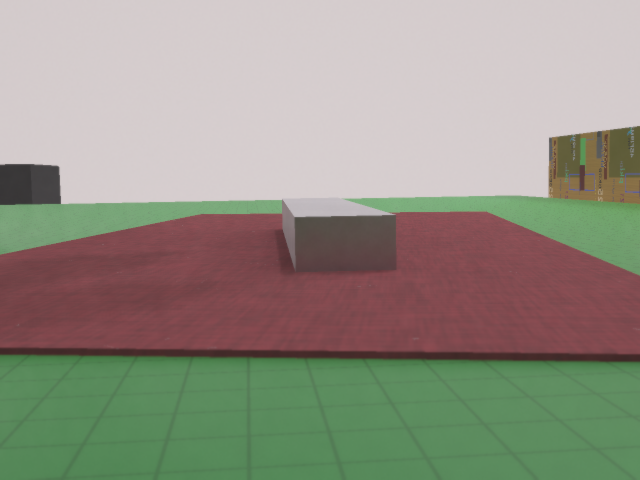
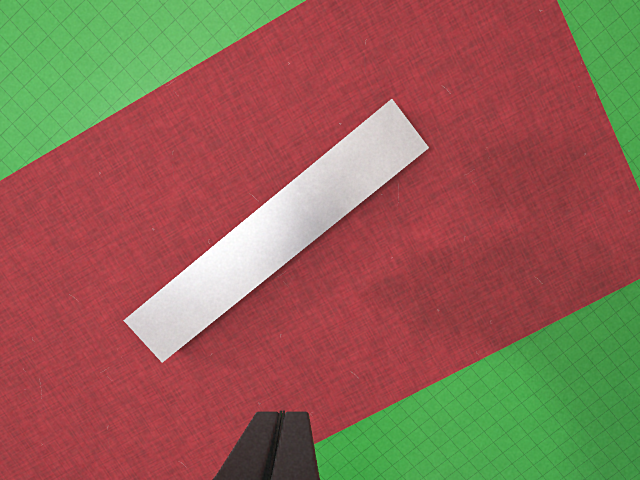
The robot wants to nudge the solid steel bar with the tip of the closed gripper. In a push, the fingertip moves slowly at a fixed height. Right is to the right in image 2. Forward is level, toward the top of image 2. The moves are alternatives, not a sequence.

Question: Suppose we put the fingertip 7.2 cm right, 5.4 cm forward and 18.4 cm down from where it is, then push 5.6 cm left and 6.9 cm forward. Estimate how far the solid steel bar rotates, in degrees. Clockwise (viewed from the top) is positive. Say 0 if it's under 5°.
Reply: -28

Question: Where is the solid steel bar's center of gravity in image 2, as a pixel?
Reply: (273, 234)

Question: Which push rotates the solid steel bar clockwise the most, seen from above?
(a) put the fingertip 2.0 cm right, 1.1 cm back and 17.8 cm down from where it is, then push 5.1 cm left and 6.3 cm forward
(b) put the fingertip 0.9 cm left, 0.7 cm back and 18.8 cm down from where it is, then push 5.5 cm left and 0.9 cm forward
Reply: (b)

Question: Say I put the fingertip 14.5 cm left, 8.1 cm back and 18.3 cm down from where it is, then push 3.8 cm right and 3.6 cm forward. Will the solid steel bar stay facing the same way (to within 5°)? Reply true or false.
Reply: true
